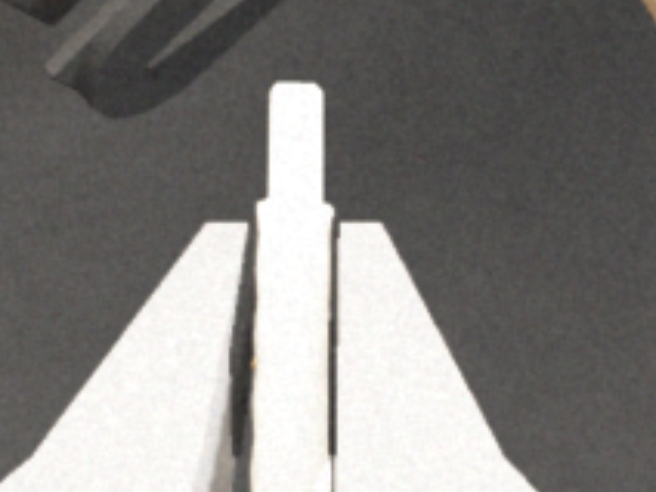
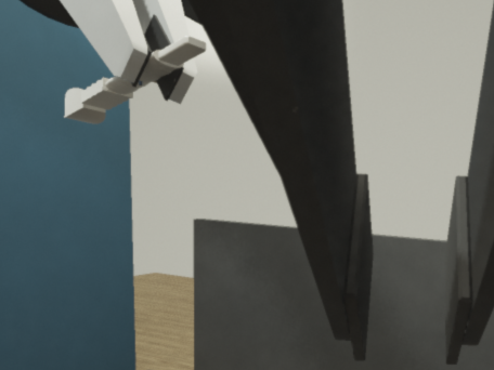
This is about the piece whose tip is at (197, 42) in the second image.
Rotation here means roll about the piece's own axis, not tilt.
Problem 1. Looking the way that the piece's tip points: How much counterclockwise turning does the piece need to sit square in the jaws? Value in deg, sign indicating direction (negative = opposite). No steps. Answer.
8.2
